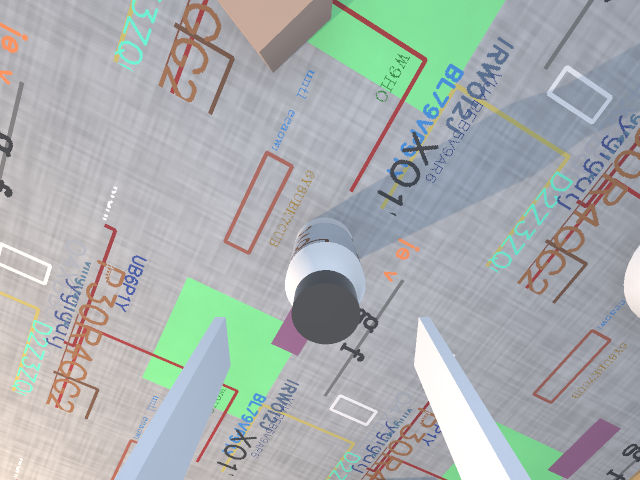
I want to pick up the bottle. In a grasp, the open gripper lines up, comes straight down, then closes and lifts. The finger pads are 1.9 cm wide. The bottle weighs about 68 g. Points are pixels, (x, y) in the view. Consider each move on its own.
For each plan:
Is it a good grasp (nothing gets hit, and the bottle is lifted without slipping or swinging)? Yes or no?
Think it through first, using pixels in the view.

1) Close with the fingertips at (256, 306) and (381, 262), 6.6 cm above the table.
Way in: clear.
The fingers overlap it by 2.4 cm from their tips.
Width at the pads: 3.4 cm
Once gripped, the pads press on it about 25° from head-on.
Weight: about 68 g
Center of mass: (324, 268), 0.3 cm horizontally from the middle of where it's gripped
The pads can hold that.
Answer: Yes

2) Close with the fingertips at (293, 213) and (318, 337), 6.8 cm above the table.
Way in: clear.
The fingers overlap it by 2.3 cm from their tips.
Width at the pads: 3.3 cm
Once gripped, the pads press on it about 25° from head-on.
Weight: about 68 g
Center of mass: (324, 268), 0.7 cm horizontally from the middle of where it's gripped
The pads can hold that.
Answer: Yes
